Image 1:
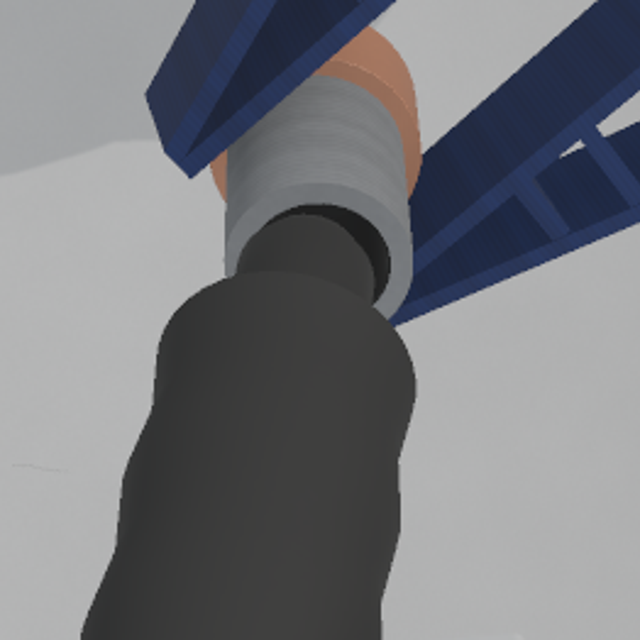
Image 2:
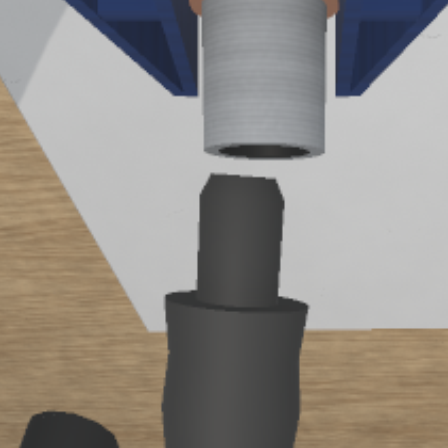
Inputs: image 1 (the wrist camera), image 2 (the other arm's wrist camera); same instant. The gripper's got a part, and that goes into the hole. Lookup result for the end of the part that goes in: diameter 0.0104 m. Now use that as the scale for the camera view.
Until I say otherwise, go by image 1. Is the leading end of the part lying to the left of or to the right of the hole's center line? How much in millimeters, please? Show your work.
Tip at (309, 259), hole at (319, 266)
Gap along the axis ≈ 2.9 mm
Pushed straight in, it lands at (308, 237)
Its miss has a component of 9.5 px to the left
Scale that way ≈ 12.95 px/mm
Offset = 9.5 / 12.95 = 0.7 mm
Answer: left, 0.7 mm
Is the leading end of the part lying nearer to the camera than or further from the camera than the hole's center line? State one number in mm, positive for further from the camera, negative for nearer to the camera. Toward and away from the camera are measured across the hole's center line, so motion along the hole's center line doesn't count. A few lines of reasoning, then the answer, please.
Image 1: tip at (309, 259), hole at (319, 266)
Image 2: tip at (243, 175), hole at (264, 151)
Let g be the gap along the axis, d the offset away from image 1's camera, and s the offset to the right in image 1
s ≈ -0.7 mm
In image 1 it looks -0.5 mm out along the axis: 0.56 g + 0.83 d = -0.5
In image 2 it looks 2.7 mm out along the axis: 0.99 g + 0.08 d - 0.11 s = 2.7
Solving: g = 2.9 mm, d = -2.5 mm
Answer: -2.5
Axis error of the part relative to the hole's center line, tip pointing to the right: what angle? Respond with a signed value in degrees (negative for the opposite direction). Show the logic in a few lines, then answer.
Tip at (309, 259)
30 mm back along its center line: (259, 524)
If it were straight, that would be at (316, 521)
The difference has a component of 57.4 px to the left
At about 15.4 px/mm, that's 57.4 / 15.4 = 3.7 mm
Its rear end leans asin(3.7 / 30) = 7° that way, so its tip points to the right
Answer: 7
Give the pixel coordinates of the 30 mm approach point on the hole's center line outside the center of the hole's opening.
(327, 522)
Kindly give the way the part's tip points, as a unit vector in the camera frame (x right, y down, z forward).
[0.06, -0.74, 0.67]
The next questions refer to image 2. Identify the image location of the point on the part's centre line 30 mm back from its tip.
(231, 414)
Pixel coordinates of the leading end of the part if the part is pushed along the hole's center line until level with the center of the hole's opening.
(243, 150)
